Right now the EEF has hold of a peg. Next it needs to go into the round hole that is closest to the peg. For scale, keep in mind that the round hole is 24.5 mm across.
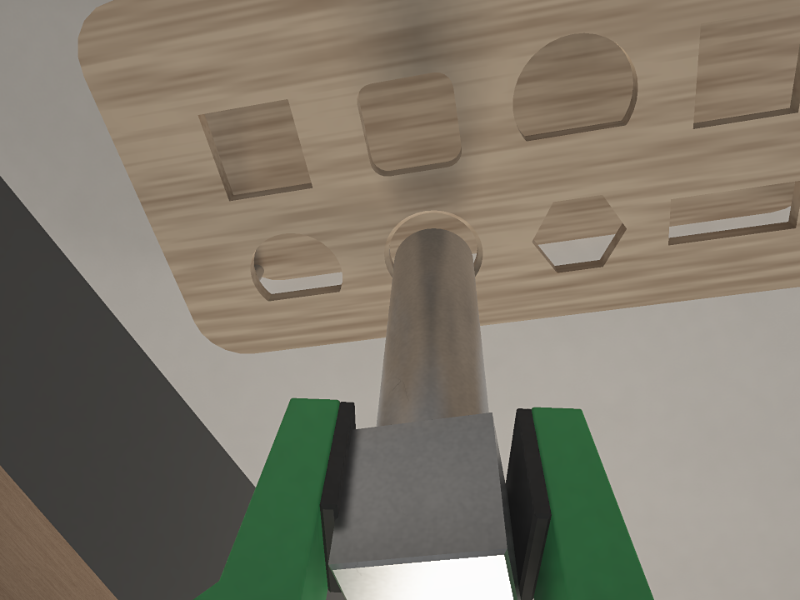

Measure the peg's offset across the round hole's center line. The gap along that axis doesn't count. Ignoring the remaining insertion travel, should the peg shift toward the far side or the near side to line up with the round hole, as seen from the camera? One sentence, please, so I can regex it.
It should shift toward the far side.
